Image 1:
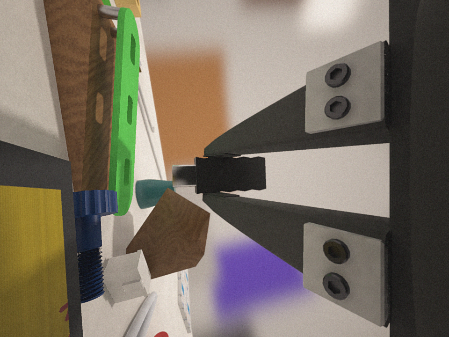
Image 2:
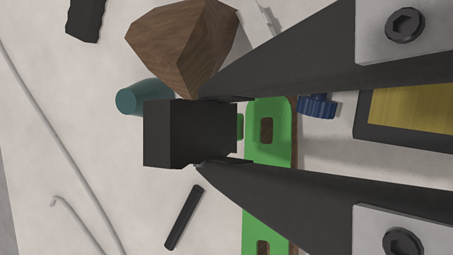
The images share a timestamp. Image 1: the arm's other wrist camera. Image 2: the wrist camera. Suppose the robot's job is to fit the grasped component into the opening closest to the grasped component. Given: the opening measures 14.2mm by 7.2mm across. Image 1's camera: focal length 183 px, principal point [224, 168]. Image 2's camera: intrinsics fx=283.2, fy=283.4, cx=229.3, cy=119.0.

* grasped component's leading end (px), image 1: [172, 176]
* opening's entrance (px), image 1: [126, 172]
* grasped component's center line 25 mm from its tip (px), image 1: [216, 174]
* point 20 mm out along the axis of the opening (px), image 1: [168, 173]
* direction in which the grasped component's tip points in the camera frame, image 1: [-0.97, 0.02, -0.25]
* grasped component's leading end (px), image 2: [238, 126]
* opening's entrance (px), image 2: [266, 130]
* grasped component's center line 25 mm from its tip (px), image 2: [210, 129]
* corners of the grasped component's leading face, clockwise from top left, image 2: [233, 113], [243, 113], [243, 139], [233, 139]
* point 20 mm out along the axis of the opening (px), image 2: [254, 130]
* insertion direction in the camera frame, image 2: [0.38, 0.04, 0.93]
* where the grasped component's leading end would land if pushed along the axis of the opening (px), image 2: [252, 127]
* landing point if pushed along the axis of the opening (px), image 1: [131, 175]
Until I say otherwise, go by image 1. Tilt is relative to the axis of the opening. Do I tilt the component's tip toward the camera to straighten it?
No.
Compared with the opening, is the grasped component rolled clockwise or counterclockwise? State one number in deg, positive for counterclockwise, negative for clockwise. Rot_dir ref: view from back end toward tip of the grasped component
0
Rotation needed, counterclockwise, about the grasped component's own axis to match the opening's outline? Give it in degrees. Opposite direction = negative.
0
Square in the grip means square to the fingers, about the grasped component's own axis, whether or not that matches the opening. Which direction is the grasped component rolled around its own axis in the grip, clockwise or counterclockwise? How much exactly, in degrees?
0°
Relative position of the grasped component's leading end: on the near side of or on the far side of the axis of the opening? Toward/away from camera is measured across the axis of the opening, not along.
far side
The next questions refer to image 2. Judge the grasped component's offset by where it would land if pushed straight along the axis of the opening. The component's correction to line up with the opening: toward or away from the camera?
Toward
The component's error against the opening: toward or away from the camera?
Away
